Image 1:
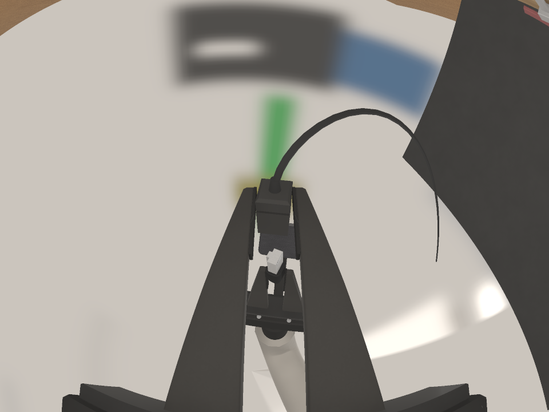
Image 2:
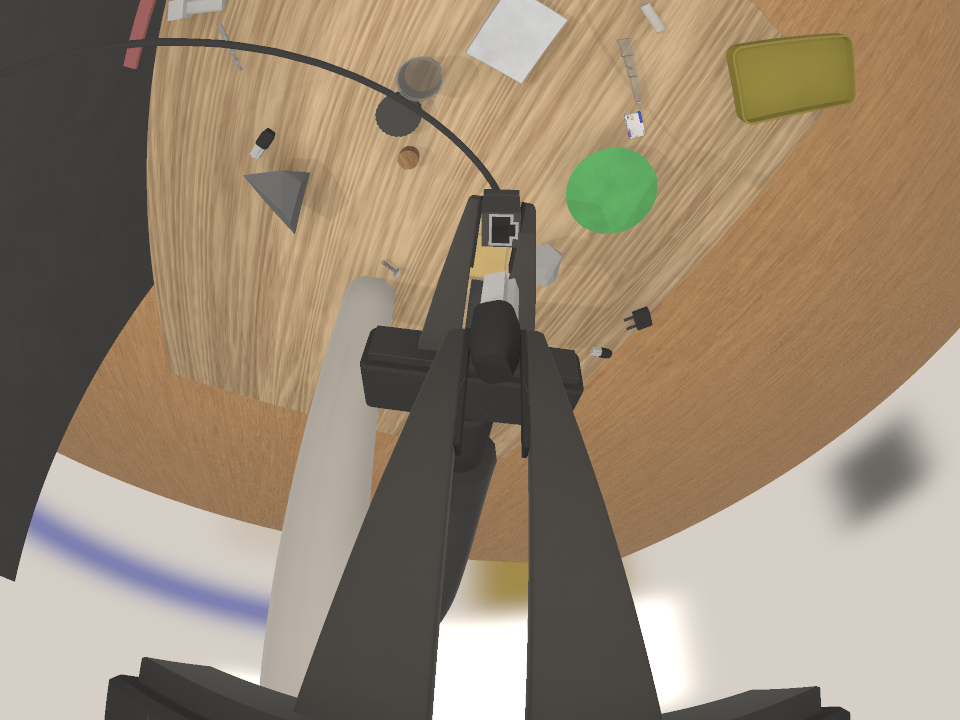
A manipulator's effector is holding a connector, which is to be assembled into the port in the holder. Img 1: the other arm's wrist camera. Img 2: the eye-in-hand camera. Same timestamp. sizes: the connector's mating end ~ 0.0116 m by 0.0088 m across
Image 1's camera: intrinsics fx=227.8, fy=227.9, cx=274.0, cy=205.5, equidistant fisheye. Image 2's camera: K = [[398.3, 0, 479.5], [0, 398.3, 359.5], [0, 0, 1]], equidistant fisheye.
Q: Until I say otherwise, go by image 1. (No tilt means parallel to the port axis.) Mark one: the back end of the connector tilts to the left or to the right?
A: right

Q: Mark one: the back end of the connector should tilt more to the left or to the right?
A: left

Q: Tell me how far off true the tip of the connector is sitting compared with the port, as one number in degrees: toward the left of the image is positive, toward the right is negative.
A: 2°

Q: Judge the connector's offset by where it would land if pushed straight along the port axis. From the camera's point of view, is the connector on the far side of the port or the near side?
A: The far side

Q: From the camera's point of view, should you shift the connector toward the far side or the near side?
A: The near side

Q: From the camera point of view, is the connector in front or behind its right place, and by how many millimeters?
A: Behind, 3 mm
